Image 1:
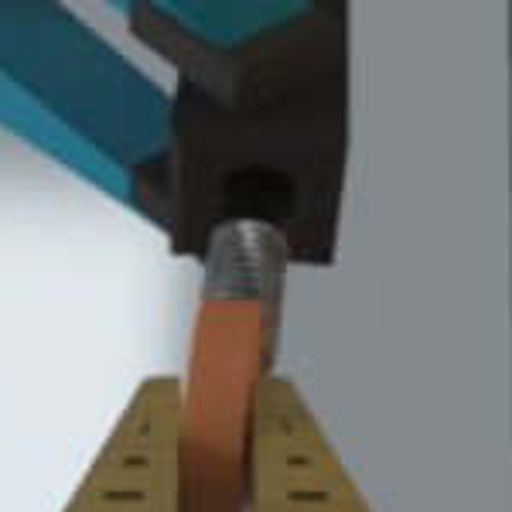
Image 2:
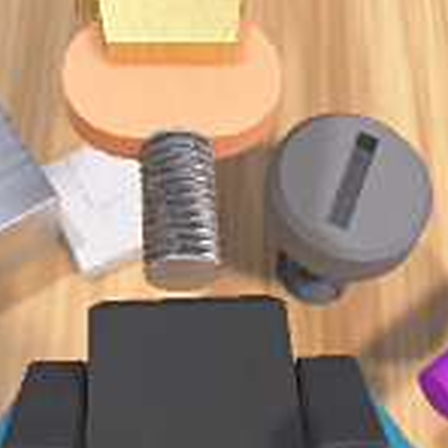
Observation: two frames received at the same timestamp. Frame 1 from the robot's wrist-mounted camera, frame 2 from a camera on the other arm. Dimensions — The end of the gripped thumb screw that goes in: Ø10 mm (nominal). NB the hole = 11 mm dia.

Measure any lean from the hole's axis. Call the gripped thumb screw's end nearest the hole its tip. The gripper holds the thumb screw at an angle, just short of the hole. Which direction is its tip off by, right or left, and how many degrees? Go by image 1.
Right, 2.4 degrees
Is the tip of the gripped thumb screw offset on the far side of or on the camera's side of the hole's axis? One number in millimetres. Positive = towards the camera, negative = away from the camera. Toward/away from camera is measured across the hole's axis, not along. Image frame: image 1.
-1.5
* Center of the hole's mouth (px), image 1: [258, 200]
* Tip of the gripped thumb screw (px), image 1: [249, 247]
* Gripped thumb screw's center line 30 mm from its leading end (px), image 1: [220, 437]
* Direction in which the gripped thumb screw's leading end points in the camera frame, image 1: [0.12, -0.70, 0.70]
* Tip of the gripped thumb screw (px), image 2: [182, 276]
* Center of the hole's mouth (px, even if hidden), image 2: [173, 336]
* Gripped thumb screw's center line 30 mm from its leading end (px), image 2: [171, 75]
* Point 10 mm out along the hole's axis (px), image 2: [169, 260]
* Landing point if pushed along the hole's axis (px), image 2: [186, 333]
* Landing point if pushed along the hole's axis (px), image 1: [253, 209]
